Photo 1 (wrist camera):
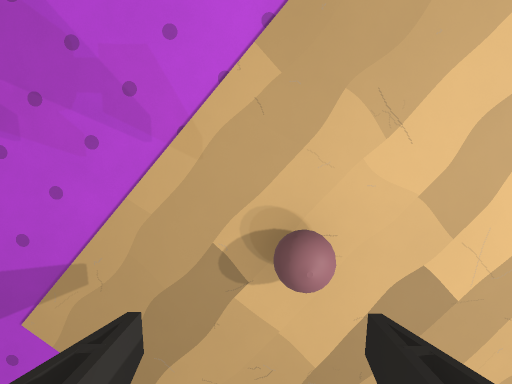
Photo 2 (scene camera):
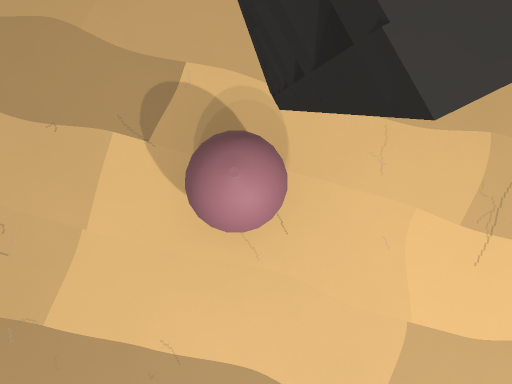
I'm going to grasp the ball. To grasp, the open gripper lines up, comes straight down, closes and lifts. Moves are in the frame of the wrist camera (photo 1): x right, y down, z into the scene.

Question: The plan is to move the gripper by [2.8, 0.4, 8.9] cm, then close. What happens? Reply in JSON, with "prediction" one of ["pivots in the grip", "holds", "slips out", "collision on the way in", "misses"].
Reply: {"prediction": "holds"}

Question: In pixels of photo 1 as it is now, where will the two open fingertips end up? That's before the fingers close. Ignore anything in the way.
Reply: [246, 267] and [355, 268]

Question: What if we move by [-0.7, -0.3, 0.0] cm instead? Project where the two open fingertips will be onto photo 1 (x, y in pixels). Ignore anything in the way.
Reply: [117, 322] and [341, 323]

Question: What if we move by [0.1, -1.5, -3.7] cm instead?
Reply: [56, 354] and [459, 357]

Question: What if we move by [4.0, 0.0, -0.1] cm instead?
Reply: [277, 335] and [505, 336]

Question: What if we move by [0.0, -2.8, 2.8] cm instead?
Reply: [170, 225] and [339, 226]

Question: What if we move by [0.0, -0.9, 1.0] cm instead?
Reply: [154, 289] and [354, 290]

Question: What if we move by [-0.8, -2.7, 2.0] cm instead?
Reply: [142, 231] and [323, 232]
